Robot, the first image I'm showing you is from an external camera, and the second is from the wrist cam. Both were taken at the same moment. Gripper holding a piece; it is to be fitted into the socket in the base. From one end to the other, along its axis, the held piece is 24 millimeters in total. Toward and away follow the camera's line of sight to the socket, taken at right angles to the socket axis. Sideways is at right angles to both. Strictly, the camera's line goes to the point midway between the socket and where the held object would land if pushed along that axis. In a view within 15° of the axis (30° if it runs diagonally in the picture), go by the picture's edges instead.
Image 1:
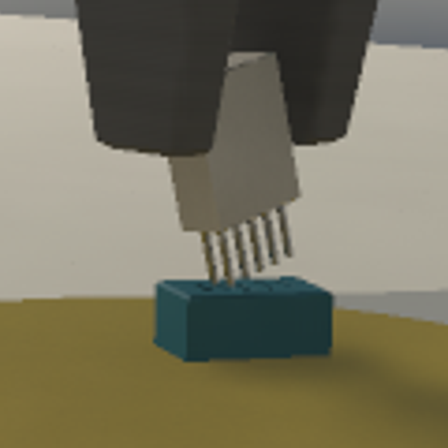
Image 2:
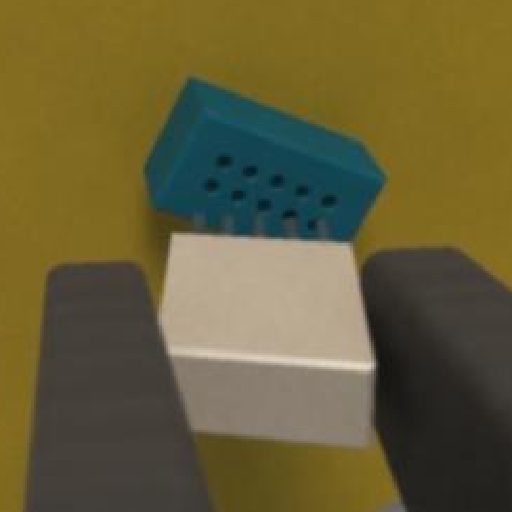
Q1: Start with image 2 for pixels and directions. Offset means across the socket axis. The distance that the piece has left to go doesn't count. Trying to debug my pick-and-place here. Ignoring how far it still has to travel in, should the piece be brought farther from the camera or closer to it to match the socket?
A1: Closer

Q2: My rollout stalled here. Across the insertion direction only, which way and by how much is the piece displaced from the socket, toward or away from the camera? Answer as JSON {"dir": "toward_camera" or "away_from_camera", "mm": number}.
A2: {"dir": "away_from_camera", "mm": 1.7}

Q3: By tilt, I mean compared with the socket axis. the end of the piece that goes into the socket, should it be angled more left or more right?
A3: left

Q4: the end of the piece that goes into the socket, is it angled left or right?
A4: right

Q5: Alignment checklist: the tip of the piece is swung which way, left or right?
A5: right

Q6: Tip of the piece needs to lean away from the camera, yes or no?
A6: No

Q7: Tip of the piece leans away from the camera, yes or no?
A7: Yes

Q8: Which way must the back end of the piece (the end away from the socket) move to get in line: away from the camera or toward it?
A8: Away from the camera

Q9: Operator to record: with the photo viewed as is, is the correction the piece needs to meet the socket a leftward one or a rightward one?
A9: Rightward

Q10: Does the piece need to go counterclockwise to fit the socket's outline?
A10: No

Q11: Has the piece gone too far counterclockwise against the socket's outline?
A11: Yes
